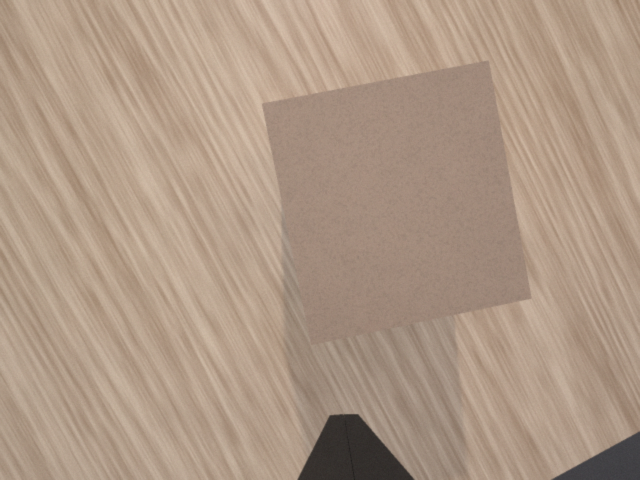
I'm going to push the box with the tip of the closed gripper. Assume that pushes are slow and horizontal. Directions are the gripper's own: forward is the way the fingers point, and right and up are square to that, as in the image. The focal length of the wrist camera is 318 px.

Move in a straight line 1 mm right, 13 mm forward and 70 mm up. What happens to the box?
It slides, and turns clockwise by about 25° (seen from above).

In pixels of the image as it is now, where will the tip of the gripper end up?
(343, 208)

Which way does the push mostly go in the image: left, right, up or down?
up

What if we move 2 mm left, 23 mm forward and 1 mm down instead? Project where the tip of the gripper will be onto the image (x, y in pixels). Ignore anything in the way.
(332, 379)
